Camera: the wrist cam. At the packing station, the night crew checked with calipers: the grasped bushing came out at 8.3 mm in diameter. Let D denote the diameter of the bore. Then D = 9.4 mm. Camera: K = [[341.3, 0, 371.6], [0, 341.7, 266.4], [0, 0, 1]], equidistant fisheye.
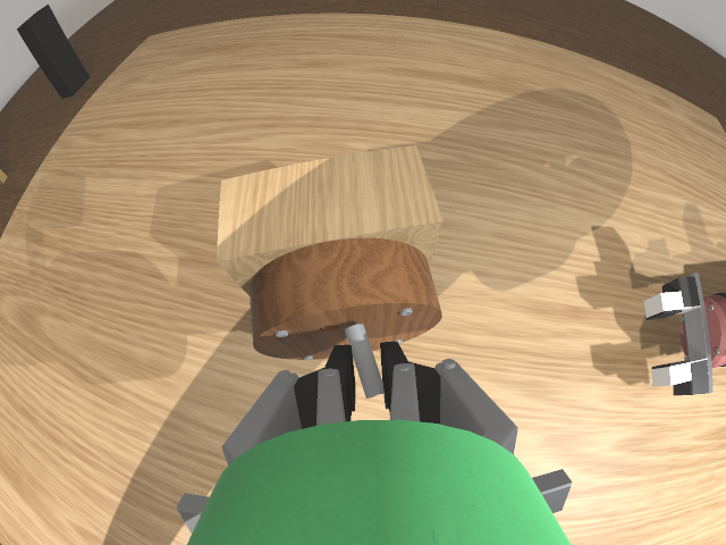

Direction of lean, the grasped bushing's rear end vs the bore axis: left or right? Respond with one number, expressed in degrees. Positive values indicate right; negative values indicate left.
7

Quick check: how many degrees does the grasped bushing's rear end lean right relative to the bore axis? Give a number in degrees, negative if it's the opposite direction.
7

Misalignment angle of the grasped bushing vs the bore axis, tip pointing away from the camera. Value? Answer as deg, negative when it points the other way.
1

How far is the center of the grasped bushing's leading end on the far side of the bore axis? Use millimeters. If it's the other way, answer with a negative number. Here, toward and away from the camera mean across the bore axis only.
-6.1

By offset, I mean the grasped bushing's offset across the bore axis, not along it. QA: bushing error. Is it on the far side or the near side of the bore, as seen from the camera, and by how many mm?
Near side, 6.1 mm

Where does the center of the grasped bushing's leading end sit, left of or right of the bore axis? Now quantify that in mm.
Right, 10.6 mm

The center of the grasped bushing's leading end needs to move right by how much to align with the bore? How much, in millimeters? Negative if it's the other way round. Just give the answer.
-10.6
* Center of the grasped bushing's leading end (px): (354, 327)
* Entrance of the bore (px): (329, 328)
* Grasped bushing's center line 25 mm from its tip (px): (372, 384)
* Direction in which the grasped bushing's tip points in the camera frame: [-0.31, -0.86, 0.41]
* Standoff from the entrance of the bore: 3.1 mm
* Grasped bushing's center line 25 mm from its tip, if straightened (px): (365, 386)
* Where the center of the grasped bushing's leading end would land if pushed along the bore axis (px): (353, 320)
